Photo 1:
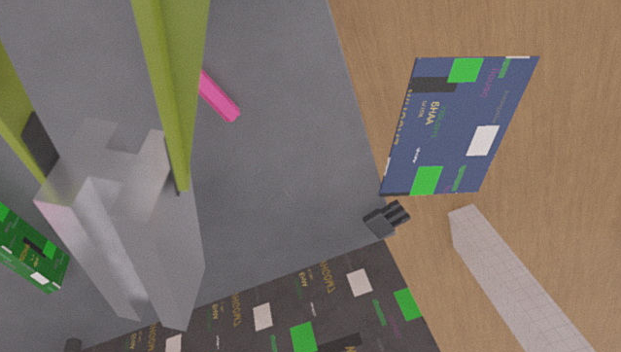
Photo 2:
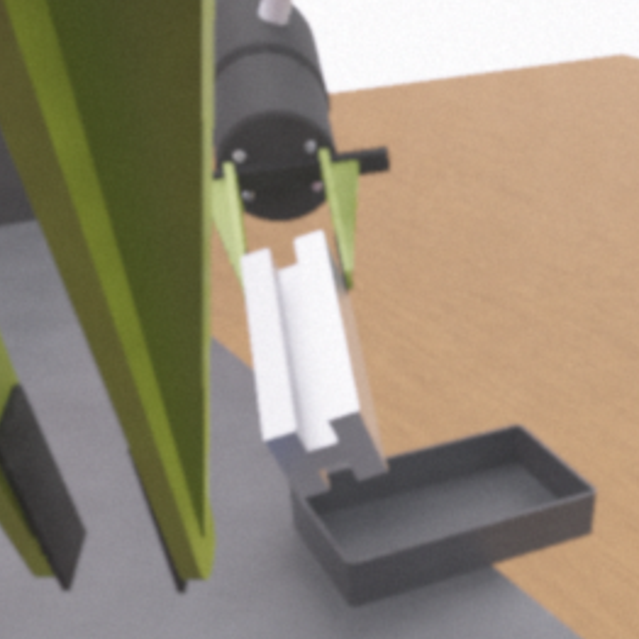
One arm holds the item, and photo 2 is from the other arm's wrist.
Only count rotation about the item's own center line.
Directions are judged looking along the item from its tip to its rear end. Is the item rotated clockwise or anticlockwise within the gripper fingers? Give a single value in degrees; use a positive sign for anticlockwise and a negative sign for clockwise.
+12

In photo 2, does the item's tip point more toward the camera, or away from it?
toward

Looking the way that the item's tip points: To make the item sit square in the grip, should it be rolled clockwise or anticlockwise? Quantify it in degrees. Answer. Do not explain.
12° anticlockwise

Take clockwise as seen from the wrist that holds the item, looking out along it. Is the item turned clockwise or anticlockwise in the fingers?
clockwise

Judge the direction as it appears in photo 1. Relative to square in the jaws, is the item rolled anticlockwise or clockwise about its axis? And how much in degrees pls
12° clockwise
